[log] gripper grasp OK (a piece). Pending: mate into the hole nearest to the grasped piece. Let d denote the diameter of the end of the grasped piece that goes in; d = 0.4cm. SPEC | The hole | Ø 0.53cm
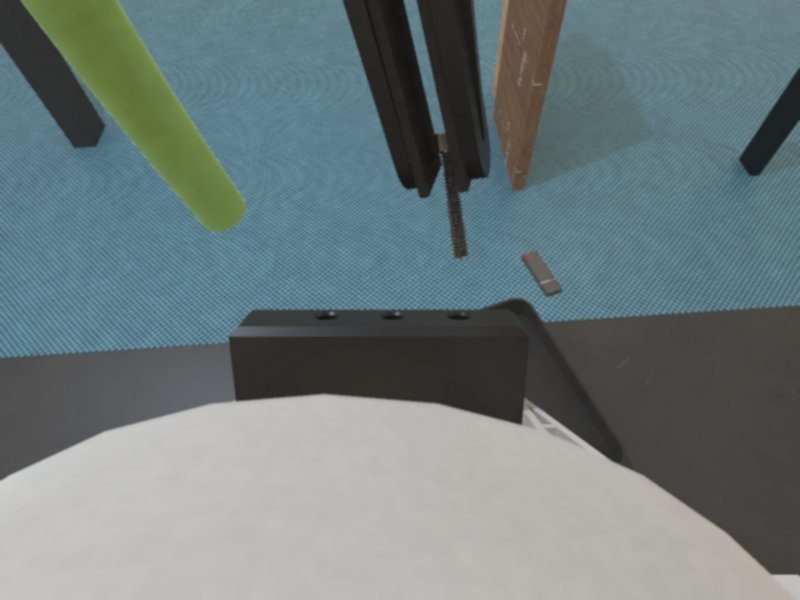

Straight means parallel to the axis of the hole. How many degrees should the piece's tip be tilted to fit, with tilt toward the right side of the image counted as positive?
-10°
